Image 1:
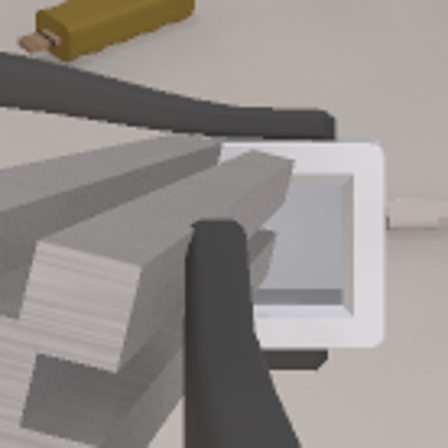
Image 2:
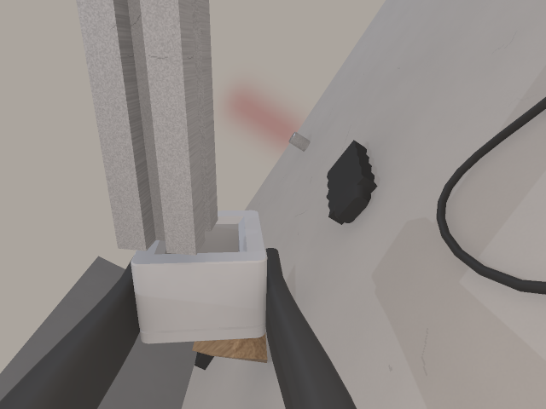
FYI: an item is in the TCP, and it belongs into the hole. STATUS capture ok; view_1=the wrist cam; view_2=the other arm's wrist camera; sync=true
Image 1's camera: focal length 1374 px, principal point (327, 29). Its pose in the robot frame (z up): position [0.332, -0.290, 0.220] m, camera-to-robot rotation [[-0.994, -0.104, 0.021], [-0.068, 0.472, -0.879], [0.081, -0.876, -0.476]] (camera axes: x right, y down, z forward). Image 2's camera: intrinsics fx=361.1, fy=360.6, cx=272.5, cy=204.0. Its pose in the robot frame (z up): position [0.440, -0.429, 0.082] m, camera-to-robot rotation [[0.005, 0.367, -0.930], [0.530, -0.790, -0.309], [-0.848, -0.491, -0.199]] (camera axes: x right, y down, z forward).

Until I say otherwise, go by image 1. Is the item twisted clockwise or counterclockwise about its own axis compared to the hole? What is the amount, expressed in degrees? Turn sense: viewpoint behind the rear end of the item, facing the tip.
13° clockwise

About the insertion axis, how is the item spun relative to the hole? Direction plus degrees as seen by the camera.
CW 13°

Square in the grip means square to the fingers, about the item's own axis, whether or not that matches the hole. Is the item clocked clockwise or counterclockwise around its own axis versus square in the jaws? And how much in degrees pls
13° clockwise

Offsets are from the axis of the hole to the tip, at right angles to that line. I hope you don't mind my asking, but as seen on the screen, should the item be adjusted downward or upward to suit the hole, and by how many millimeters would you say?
Downward, 8 mm

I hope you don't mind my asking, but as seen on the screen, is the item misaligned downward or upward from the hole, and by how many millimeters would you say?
Upward, 8 mm

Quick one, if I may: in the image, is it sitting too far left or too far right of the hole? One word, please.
left

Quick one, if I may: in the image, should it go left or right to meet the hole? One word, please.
right

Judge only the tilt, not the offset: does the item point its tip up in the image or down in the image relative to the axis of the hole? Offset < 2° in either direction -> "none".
none

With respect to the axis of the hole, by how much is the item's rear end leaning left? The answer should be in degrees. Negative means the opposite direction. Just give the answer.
2

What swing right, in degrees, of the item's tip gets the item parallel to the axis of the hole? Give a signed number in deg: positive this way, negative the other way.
-2
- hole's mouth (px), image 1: (282, 246)
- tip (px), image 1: (224, 203)
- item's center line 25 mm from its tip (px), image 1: (203, 217)
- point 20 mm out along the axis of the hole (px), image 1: (276, 261)
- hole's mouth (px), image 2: (204, 232)
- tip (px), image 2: (172, 233)
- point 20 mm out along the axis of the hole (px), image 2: (201, 169)
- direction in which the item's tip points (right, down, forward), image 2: [-0.02, 0.92, 0.40]
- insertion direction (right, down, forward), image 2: [-0.03, 0.93, 0.37]
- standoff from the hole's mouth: 5 mm
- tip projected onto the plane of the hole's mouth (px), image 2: (173, 249)
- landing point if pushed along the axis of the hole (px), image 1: (226, 200)
